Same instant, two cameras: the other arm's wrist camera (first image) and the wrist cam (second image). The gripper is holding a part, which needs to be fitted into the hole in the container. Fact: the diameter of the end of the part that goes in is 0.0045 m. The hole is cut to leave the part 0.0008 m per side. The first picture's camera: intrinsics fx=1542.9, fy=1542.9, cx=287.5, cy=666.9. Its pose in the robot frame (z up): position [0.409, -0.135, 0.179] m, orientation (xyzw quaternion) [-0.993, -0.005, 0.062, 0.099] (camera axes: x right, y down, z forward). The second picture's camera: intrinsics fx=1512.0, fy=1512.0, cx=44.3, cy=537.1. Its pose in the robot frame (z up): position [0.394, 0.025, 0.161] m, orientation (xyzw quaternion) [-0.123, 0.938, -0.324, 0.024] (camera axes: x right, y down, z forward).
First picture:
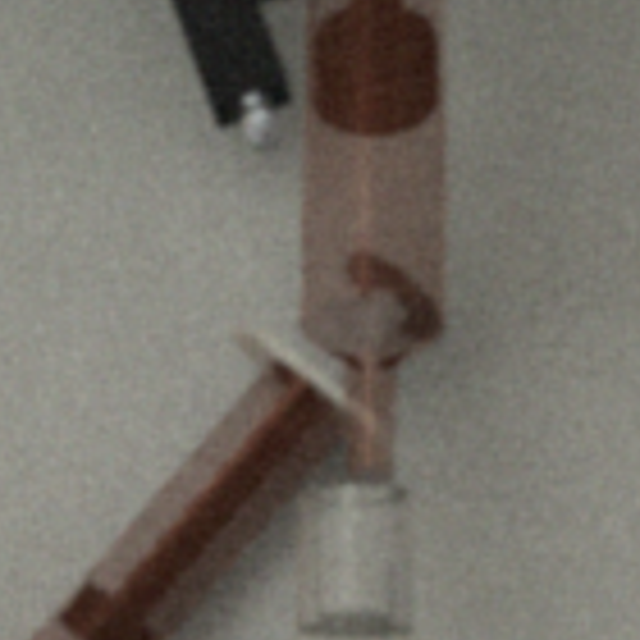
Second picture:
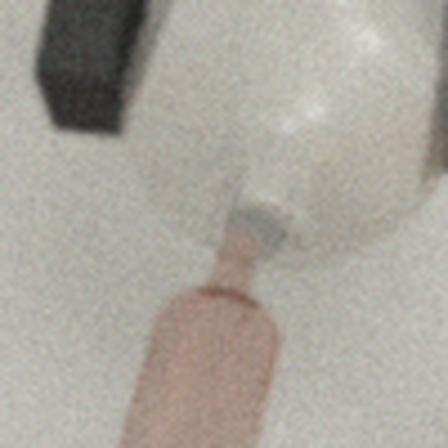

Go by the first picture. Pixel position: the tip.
x=370, y=476
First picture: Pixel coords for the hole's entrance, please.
x=356, y=493
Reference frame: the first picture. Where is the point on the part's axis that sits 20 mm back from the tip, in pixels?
x=373, y=251
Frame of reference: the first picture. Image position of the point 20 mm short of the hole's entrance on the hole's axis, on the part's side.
x=358, y=258
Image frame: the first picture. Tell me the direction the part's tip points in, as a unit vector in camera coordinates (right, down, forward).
[-0.02, 0.98, -0.22]
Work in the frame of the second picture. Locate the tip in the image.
x=240, y=243
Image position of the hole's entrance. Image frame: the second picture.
x=254, y=234
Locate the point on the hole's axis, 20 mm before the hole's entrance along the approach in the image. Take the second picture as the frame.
x=221, y=360
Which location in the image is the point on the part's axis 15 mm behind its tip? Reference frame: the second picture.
x=213, y=347
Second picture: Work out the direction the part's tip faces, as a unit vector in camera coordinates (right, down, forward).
[0.25, -0.77, 0.59]
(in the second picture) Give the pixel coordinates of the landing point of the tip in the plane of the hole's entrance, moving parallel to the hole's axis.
x=243, y=235
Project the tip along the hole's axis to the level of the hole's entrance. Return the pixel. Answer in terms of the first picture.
x=370, y=494
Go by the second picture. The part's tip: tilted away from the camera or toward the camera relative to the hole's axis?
Toward
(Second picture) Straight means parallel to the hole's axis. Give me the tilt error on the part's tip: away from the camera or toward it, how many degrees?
Toward the camera, 5°
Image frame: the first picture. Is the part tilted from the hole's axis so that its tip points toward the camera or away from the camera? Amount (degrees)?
5 degrees toward
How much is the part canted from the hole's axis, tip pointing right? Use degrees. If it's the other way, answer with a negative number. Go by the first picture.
0
